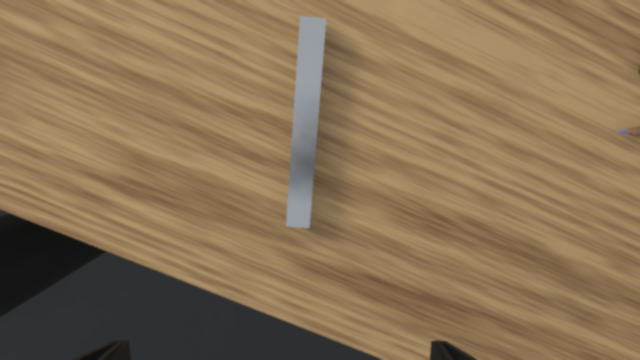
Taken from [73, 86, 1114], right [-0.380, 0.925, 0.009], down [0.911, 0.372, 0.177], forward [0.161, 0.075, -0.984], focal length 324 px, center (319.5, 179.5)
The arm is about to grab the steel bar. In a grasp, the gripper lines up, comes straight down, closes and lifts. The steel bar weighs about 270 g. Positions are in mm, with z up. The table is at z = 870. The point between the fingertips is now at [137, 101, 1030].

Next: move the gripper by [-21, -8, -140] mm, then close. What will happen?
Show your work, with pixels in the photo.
Open fingertips: [241, 182] and [365, 183]
Their height above the table: 19 mm
Way in: clear.
Between the pads: nothing. They close 6 mm short of it.
Answer: The fingers miss it, and close on air.
